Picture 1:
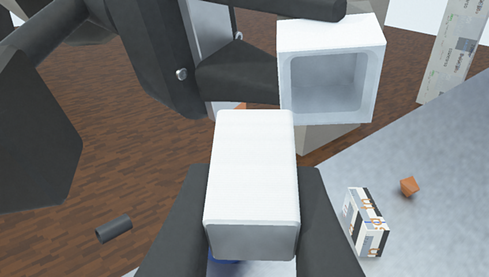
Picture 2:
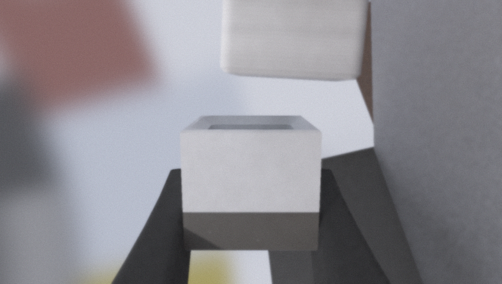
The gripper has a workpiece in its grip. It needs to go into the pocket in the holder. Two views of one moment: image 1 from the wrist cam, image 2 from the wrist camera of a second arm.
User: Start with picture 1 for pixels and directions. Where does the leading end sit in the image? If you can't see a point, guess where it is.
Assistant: (255, 133)
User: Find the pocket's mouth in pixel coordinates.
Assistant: (327, 90)
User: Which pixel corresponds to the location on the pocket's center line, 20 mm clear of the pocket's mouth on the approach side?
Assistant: (336, 144)
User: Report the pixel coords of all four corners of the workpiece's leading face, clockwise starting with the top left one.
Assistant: (219, 109), (289, 109), (286, 153), (225, 153)
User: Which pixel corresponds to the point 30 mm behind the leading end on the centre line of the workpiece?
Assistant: (252, 238)
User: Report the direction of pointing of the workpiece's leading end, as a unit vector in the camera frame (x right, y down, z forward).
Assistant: [0.04, -0.75, 0.66]
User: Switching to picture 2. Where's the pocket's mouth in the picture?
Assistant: (250, 121)
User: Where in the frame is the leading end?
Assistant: (287, 77)
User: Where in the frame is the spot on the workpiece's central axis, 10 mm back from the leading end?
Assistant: (292, 11)
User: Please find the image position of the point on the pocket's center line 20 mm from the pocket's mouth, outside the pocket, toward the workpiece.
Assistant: (250, 26)
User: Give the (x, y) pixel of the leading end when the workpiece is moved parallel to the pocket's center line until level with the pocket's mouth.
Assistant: (286, 136)
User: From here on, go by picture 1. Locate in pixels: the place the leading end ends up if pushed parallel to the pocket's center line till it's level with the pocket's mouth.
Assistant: (256, 110)
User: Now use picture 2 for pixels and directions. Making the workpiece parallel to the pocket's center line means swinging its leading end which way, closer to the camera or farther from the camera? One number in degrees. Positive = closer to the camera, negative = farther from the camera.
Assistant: -1
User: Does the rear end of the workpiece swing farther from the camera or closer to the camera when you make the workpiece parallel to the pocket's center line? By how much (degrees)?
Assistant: Closer, 1 degree
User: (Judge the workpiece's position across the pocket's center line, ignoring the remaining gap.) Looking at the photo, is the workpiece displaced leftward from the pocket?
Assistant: No
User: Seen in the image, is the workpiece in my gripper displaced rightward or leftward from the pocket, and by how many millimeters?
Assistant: Rightward, 7 mm
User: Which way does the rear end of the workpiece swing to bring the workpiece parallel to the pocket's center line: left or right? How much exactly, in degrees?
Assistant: Left, 3 degrees
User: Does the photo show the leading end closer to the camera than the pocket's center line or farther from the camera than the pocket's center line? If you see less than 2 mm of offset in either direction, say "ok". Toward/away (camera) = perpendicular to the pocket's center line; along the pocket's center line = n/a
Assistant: Closer
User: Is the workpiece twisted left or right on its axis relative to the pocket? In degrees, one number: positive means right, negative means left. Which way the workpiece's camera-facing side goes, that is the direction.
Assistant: -5
